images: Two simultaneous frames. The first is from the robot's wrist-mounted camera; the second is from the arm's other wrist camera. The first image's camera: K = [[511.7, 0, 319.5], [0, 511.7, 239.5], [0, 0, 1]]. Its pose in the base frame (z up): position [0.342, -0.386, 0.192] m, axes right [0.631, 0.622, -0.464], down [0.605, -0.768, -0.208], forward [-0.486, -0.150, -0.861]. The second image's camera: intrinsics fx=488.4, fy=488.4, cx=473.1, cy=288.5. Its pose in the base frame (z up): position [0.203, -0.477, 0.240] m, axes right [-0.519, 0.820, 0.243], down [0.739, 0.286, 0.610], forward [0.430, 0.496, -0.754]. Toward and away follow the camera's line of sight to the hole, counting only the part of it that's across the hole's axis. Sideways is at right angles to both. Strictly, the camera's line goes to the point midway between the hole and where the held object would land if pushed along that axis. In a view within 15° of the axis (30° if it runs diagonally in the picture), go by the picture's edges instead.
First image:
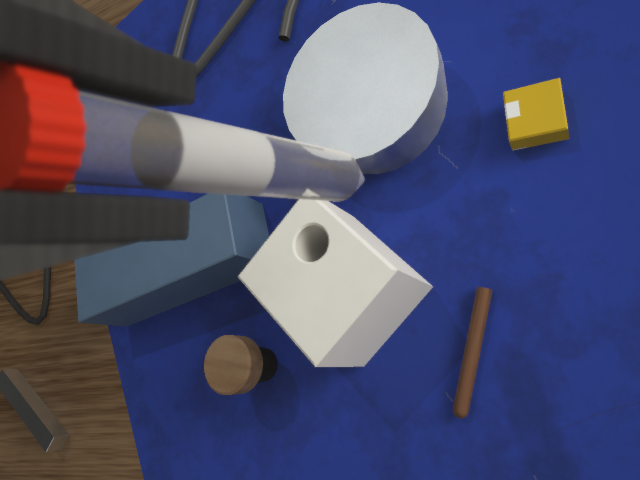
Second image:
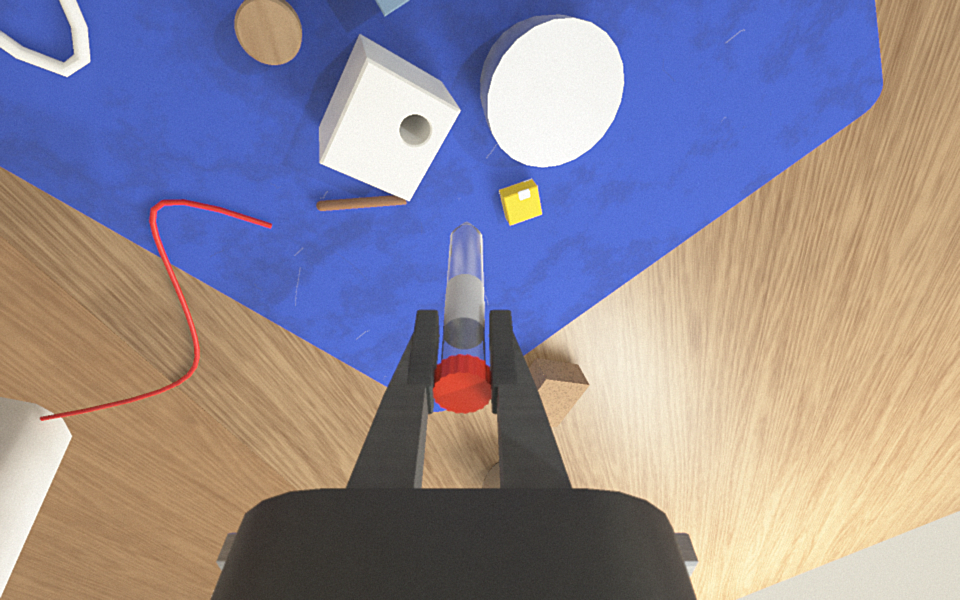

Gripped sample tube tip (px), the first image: (359, 179)
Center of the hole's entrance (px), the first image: (310, 243)
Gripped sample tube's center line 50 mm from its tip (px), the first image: (231, 160)
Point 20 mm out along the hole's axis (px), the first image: (279, 229)
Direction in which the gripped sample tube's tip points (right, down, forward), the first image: [0.54, -0.03, 0.84]
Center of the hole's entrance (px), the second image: (415, 130)
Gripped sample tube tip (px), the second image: (466, 225)
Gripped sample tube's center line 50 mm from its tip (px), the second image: (464, 298)
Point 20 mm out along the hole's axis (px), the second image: (423, 149)
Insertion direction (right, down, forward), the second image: [-0.24, -0.61, 0.75]
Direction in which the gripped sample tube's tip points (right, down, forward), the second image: [0.00, -0.59, 0.81]
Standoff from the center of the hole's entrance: 0.0307 m
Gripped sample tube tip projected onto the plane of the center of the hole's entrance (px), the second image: (450, 190)
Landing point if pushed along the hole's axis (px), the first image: (397, 209)

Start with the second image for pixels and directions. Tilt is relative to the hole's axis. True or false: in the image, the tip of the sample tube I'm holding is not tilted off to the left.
True

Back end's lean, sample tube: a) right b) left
b

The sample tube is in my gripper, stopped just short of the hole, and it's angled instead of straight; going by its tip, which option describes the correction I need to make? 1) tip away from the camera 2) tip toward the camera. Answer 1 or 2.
2

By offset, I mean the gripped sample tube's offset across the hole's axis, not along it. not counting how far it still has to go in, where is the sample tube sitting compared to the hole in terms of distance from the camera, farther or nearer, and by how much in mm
farther, 32.4 mm

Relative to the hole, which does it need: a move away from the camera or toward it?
toward

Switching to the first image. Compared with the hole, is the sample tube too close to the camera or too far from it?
Too close

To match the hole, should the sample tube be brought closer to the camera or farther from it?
Farther
